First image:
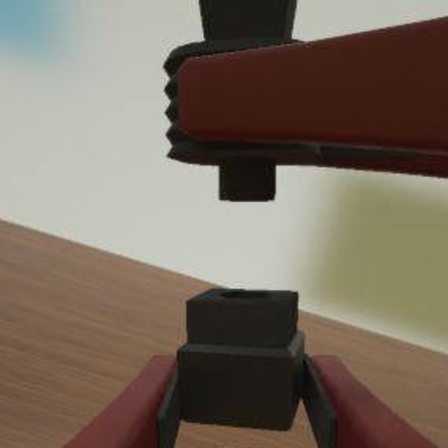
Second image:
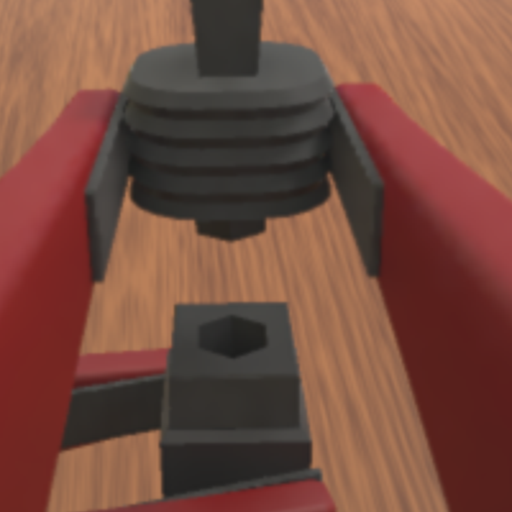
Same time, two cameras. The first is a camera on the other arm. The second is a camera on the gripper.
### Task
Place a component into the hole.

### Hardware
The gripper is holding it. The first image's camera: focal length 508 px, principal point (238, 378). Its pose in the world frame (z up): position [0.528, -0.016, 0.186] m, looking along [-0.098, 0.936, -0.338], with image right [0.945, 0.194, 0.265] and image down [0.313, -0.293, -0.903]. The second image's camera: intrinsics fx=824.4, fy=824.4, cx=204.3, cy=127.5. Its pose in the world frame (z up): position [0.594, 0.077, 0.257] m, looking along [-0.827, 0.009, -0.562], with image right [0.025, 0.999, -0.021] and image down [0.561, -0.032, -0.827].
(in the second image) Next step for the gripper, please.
It's lined up and straight, so push it straight in.

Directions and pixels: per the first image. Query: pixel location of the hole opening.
(245, 294)

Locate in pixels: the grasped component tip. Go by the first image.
(246, 201)

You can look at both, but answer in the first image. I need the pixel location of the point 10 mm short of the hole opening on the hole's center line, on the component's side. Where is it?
(246, 241)

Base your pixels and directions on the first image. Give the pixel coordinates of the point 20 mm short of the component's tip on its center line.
(247, 77)

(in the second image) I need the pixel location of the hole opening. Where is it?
(232, 335)

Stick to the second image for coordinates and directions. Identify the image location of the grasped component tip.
(230, 225)

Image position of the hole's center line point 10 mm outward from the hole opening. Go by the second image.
(231, 272)

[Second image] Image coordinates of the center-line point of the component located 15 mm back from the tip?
(228, 119)

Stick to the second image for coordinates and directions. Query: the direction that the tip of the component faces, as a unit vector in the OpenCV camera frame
[0.03, 0.95, 0.32]

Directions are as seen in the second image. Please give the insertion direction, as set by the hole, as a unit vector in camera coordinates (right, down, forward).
[0.03, 0.95, 0.32]

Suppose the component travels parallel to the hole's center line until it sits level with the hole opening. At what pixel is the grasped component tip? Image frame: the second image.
(232, 335)

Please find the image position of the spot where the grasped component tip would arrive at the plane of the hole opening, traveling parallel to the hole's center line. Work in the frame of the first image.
(245, 294)
